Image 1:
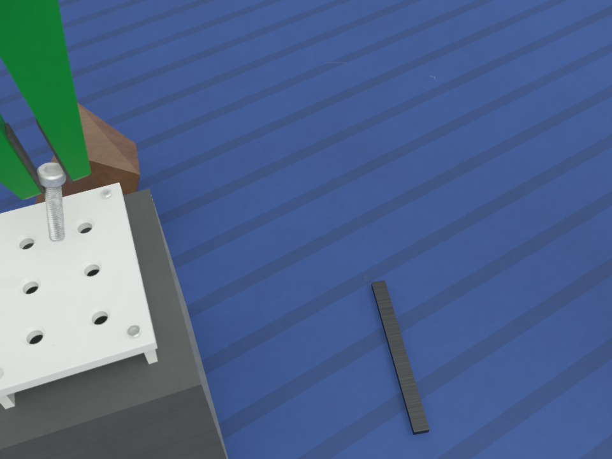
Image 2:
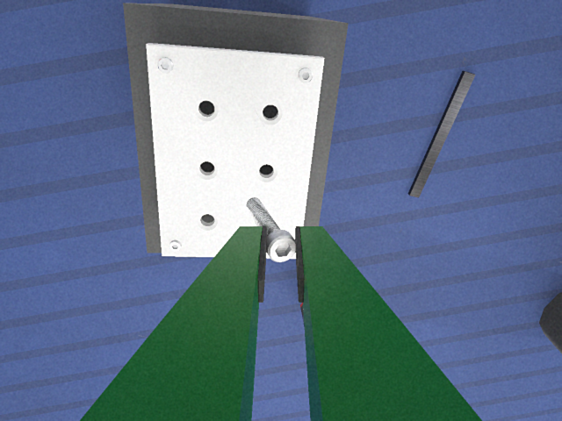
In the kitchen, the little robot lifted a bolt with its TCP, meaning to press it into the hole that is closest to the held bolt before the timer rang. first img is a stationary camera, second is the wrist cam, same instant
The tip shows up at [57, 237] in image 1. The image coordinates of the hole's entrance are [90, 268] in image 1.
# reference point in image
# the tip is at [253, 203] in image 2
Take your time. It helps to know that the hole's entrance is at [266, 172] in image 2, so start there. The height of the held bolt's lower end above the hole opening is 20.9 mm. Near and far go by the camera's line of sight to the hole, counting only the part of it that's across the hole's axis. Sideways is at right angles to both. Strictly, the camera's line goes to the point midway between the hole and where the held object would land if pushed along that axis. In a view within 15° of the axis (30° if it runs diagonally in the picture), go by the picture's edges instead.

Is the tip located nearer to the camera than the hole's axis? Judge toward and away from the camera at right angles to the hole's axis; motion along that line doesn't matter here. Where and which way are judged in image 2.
no
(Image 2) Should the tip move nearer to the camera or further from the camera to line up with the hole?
nearer
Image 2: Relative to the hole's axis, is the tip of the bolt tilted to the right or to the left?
left
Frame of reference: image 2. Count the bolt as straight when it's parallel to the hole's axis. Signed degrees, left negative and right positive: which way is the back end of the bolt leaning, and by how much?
+15°
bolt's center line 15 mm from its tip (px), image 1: [54, 201]
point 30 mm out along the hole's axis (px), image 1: [63, 209]
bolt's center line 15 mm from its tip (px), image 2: [268, 226]
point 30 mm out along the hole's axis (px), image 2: [271, 212]
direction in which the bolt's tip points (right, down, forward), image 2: [-0.33, -0.43, 0.84]
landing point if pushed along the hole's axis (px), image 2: [252, 177]
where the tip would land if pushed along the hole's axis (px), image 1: [77, 276]
